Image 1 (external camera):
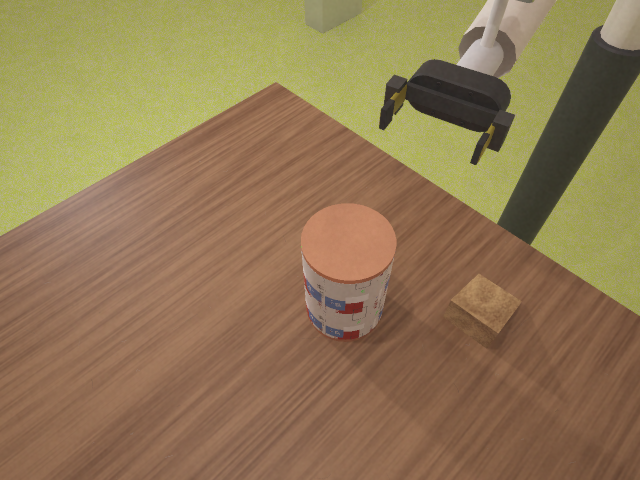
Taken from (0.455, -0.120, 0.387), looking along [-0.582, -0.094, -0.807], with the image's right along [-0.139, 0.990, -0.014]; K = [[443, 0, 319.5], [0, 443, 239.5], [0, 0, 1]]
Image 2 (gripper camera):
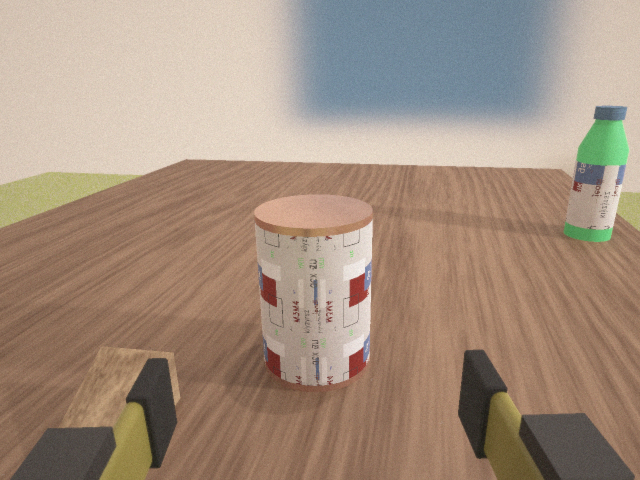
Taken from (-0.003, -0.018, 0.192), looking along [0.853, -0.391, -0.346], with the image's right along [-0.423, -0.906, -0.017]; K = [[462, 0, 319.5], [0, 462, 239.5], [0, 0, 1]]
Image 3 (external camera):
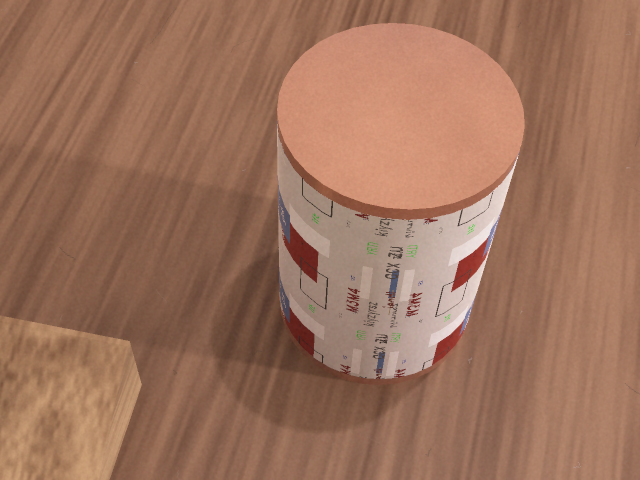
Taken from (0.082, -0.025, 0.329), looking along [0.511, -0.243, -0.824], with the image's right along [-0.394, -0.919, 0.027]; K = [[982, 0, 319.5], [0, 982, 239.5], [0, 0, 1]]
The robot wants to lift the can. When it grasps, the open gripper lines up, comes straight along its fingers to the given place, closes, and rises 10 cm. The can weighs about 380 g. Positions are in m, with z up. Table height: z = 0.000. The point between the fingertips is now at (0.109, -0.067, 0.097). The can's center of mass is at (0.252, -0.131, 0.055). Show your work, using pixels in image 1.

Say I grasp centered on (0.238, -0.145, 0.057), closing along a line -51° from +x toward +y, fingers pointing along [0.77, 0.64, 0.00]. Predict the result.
Open fingertips: (287, 284) and (374, 238)
Their height above the table: 0.057 m
Way in: clear.
The fingers overlap it by 0.018 m from their tips.
They meet a corner or a slope.
That's too steep for friction to hold.
Answer: It slips out as the fingers close.
